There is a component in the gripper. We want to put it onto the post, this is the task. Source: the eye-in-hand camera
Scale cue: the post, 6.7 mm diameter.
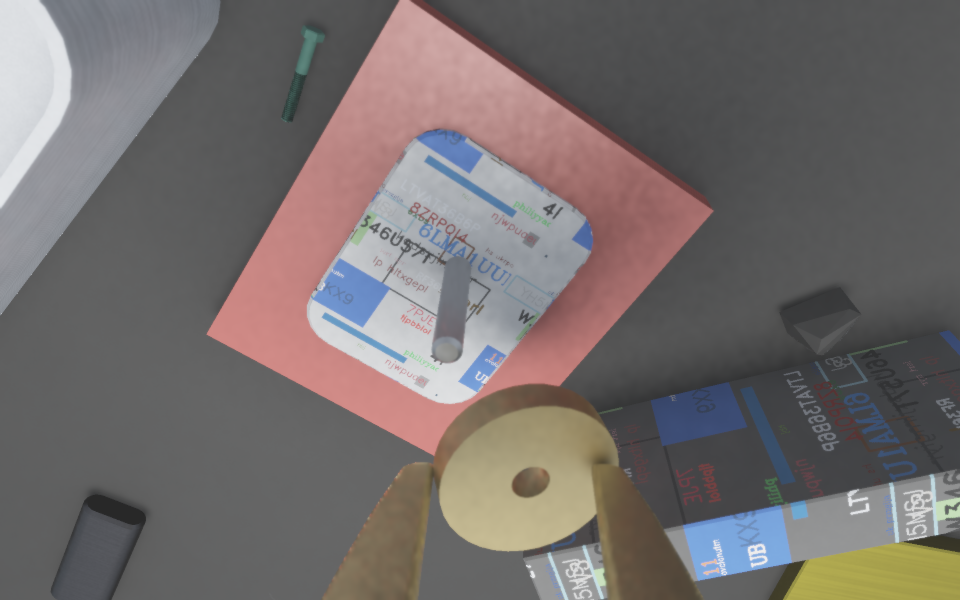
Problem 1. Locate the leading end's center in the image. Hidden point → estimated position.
x=520, y=456

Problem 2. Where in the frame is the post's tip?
x=446, y=352

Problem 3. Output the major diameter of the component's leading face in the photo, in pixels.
177

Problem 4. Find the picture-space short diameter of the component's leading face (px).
133

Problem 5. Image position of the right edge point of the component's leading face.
x=604, y=447

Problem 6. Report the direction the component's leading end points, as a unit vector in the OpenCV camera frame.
[-0.21, -0.47, 0.86]

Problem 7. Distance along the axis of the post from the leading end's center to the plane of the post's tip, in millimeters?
7.5 mm

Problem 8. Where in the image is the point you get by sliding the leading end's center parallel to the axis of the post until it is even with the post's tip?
x=520, y=434

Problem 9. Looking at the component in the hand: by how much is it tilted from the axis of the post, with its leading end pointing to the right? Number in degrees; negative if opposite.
-14

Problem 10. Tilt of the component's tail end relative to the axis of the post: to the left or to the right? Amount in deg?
14° right

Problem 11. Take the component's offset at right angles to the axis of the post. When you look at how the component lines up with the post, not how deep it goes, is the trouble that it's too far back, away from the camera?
Yes

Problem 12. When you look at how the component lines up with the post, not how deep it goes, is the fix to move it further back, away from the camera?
No

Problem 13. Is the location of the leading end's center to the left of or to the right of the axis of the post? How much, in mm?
16.6 mm right

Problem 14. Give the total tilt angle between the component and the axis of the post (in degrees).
14
